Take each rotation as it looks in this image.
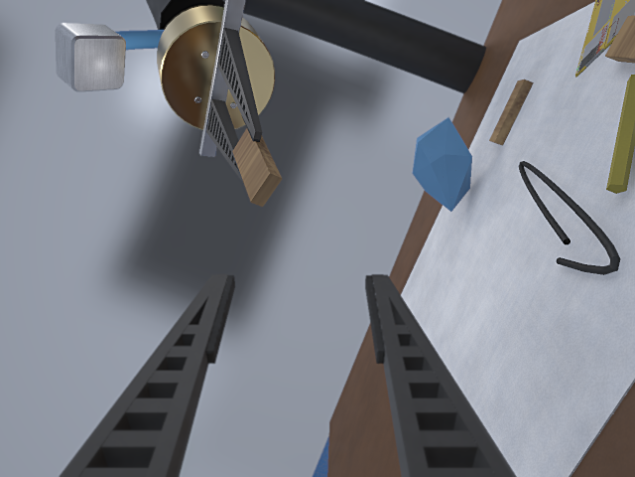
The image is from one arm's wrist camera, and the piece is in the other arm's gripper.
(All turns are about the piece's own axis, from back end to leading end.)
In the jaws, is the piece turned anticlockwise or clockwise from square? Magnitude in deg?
19° clockwise
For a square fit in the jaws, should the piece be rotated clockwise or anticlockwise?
anticlockwise
